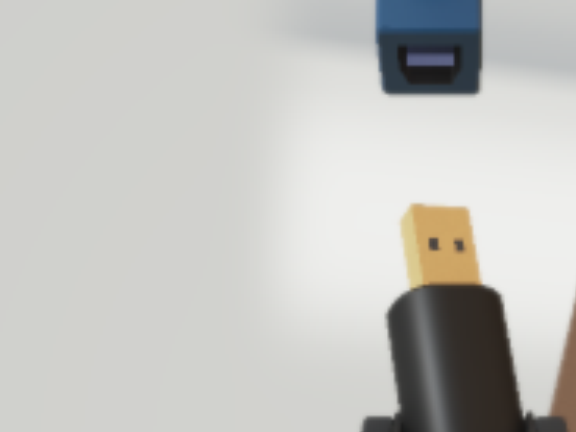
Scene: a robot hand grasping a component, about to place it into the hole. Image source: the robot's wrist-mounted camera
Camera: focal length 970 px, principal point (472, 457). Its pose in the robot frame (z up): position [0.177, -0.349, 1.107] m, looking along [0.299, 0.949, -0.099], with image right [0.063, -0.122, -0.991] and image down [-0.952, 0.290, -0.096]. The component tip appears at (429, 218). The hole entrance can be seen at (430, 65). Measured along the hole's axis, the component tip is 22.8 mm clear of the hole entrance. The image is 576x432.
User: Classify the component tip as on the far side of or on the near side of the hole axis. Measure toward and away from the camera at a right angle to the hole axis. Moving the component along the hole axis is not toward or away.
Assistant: Far side

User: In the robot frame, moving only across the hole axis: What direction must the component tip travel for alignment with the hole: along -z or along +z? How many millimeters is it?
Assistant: 0 mm

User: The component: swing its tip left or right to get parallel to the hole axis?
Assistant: Right

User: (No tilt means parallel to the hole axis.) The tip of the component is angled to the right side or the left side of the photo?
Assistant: It is angled to the left side.

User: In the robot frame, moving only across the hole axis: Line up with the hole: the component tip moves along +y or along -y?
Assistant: -y

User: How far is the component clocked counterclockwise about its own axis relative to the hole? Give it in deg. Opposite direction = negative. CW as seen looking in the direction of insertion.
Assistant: -22

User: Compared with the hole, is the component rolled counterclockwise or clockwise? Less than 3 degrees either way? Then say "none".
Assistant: Clockwise

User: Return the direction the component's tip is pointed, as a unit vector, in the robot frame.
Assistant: [0.97, -0.03, 0.22]

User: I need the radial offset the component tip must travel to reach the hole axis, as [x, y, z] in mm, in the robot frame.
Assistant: [0.0, -1.3, 0.2]

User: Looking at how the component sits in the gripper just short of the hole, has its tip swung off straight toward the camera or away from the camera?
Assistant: Its tip has swung 2° toward the camera.

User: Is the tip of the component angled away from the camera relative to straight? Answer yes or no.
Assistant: no

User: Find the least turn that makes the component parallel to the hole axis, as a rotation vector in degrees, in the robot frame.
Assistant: [0, 9, 2]

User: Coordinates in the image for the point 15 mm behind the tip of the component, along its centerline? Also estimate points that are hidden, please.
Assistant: (447, 325)

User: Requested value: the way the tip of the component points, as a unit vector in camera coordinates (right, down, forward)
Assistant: [-0.15, -0.96, 0.24]

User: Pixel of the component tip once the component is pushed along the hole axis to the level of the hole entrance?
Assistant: (430, 71)

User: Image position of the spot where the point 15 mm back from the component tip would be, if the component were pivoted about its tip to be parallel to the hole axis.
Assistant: (429, 324)
